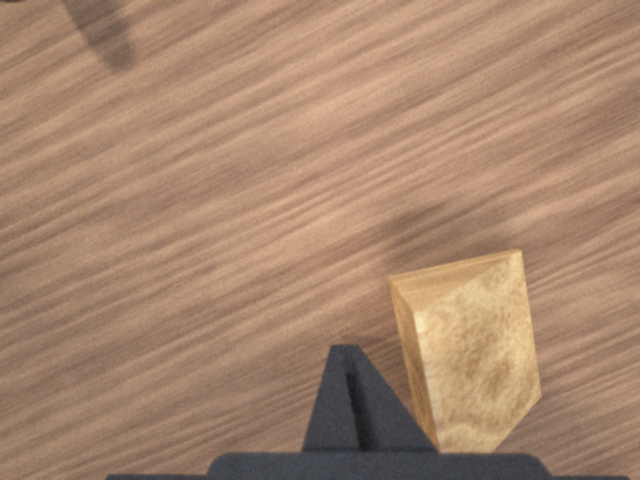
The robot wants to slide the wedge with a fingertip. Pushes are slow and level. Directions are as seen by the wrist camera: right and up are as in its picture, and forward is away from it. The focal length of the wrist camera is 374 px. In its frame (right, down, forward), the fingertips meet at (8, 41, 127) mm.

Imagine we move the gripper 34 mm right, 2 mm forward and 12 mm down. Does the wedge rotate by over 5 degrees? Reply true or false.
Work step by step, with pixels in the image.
The push goes from (344, 361) to (441, 394).
In the image, it goes mostly right.
The center of mass is at (459, 355). Projected to the push's height, it's at (463, 359).
The push's line passes below the center of mass.
Pushing right, below the center of mass, turns it counterclockwise.
Answer: true
